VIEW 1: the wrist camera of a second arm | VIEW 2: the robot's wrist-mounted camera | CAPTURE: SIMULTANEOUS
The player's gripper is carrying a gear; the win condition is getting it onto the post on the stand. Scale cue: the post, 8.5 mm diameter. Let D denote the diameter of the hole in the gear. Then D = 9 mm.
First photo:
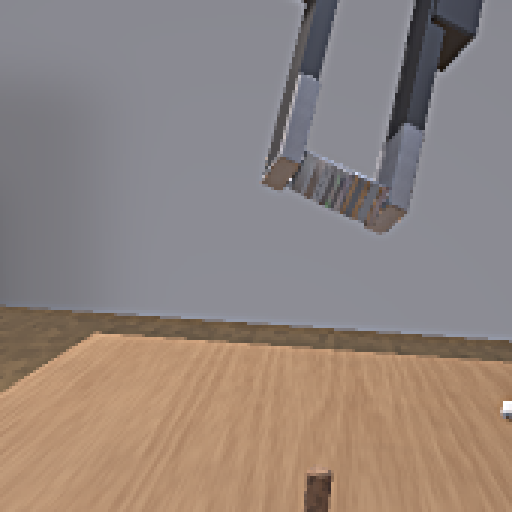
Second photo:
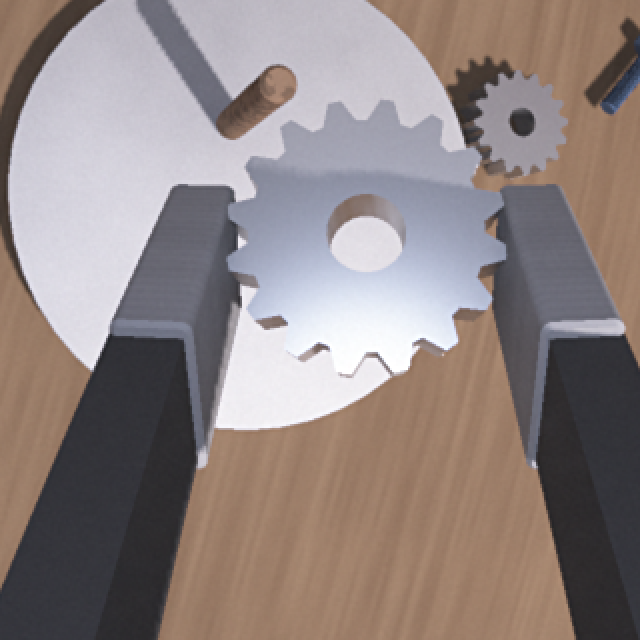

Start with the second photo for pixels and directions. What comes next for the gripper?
Swing the gear's back end 18.3° to the right and 8.1° toward the bottom of the picture, pivoting on its leading end. Move the gear 0.0071 m to the right and 0.0383 m toward the top of the picture. Then slide it straight on.
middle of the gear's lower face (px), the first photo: (330, 205)
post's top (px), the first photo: (319, 469)
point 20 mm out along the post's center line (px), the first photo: (325, 409)
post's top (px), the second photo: (279, 82)
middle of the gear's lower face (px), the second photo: (366, 251)
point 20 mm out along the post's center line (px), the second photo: (303, 62)
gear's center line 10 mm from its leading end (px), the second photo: (366, 236)
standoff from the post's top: 0.0793 m
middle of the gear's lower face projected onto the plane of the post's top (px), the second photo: (243, 263)
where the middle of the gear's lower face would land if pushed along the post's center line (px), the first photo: (311, 432)
